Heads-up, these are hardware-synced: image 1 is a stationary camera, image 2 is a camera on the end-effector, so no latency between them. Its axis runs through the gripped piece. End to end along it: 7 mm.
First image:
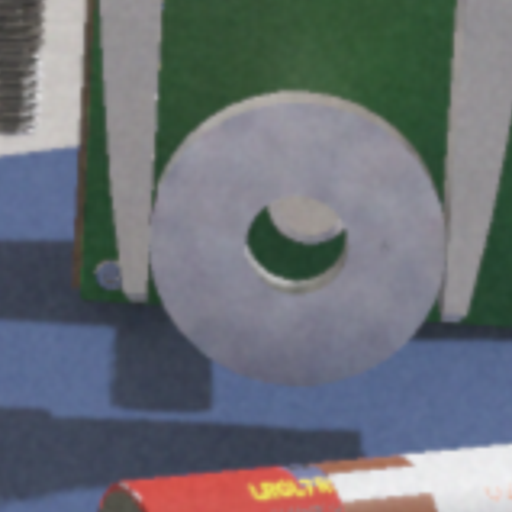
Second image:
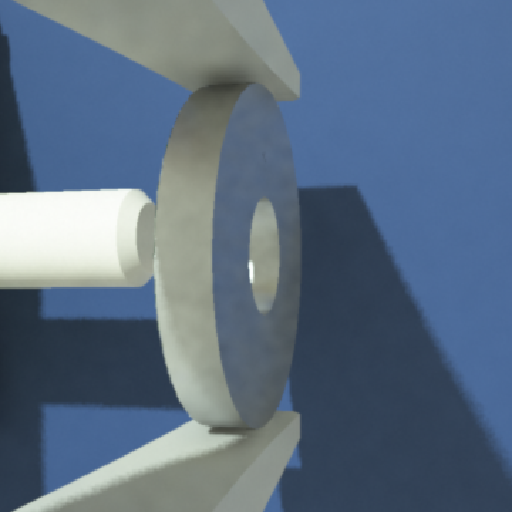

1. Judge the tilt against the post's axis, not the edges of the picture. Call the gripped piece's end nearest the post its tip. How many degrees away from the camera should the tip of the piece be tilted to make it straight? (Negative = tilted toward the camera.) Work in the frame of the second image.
2°
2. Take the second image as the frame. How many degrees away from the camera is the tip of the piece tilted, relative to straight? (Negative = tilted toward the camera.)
-2°
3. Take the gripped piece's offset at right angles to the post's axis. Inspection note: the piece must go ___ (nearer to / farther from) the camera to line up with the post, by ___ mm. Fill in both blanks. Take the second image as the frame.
Nearer to, 2.3 mm
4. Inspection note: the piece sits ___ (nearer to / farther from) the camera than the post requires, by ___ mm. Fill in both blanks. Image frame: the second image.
Farther from, 2.3 mm
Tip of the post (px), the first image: [311, 205]
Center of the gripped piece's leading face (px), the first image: [296, 232]
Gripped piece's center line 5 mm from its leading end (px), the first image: [296, 241]
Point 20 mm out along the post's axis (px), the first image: [316, 237]
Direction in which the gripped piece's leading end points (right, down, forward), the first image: [0.11, -0.18, 0.98]
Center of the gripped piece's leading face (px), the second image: [217, 256]
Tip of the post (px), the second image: [151, 237]
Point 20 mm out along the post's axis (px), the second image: [285, 234]
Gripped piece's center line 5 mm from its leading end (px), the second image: [250, 256]
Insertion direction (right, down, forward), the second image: [-0.97, 0.01, 0.26]
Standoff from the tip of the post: 9.2 mm
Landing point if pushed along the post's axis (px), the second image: [158, 256]
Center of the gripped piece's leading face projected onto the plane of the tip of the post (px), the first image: [293, 217]
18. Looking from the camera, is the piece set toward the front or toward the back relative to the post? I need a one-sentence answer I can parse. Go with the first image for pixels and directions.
It is set toward the back.
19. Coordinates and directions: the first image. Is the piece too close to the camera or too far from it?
Too far
